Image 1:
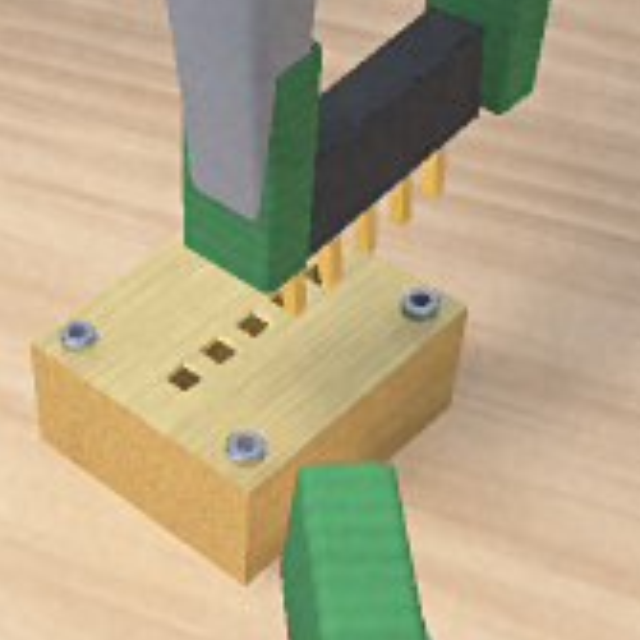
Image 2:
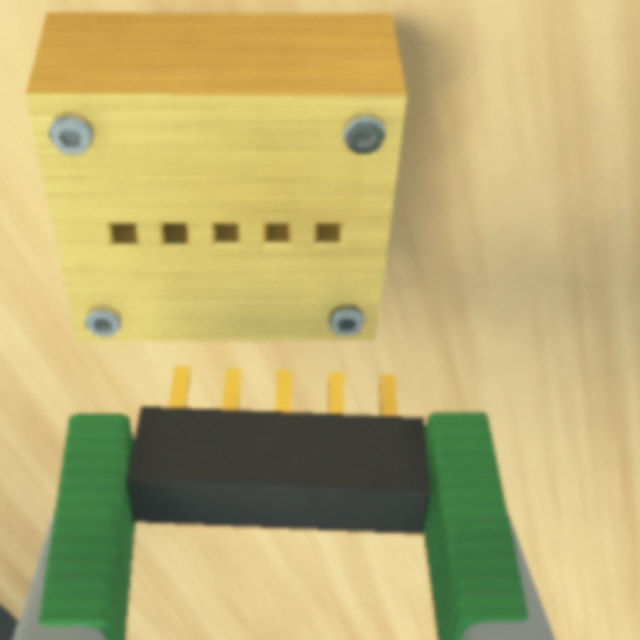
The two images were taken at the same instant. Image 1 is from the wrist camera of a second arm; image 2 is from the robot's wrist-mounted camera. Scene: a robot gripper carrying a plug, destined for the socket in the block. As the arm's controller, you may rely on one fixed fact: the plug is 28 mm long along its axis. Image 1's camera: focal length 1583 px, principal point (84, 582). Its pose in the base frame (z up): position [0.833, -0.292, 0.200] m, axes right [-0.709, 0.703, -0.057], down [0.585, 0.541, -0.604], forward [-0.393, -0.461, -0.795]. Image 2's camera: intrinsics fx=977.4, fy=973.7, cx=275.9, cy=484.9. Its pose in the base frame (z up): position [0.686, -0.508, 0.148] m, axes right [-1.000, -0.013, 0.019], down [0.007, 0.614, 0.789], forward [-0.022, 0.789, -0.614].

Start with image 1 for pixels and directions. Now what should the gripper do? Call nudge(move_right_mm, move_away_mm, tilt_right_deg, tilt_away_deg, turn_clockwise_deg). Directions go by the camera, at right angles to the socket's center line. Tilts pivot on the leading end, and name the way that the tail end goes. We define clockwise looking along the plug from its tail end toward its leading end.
nudge(-16.2, 1.2, 6, 0, 0)
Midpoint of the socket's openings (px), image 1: (253, 323)
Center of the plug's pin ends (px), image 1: (365, 248)
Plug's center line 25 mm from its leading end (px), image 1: (363, 107)
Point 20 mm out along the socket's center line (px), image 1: (257, 224)
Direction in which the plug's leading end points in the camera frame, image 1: [0.15, 0.60, 0.78]
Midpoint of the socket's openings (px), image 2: (226, 235)
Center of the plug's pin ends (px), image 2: (284, 375)
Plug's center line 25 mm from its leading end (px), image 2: (277, 494)
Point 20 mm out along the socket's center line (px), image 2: (224, 322)
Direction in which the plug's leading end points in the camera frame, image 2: [0.04, -0.74, 0.67]
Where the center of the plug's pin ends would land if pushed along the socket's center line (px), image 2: (282, 301)
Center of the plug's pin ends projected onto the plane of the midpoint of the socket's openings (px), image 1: (356, 333)
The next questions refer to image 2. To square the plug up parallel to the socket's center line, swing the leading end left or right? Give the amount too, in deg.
Left, 4°
